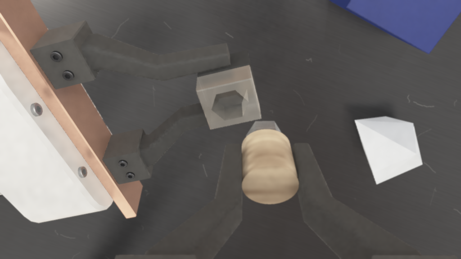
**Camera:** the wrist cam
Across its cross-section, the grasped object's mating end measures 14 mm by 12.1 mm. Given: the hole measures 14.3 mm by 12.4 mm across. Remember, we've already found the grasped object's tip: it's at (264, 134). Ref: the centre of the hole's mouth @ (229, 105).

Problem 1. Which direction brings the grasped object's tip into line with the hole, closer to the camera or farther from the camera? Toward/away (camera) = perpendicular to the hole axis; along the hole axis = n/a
closer
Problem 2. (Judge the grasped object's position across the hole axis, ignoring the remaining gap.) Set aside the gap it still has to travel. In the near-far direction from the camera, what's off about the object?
It's too far from the camera.
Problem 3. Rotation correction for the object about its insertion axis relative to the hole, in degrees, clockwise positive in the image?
-13
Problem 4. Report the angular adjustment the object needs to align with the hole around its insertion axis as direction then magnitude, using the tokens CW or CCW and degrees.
CCW 13
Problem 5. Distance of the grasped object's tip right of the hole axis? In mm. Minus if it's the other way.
11.8
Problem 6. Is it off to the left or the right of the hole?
right
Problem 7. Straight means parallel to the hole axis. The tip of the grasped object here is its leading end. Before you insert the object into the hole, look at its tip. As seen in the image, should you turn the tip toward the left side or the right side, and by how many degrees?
The left side, 2 degrees
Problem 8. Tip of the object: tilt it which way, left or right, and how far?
2° to the left
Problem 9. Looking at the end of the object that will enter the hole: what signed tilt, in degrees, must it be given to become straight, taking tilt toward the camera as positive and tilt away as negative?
10°
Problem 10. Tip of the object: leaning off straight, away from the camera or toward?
Away
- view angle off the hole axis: 35°
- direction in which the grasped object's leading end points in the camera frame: [0.03, -0.49, 0.87]
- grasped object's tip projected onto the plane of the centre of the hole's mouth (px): (263, 127)
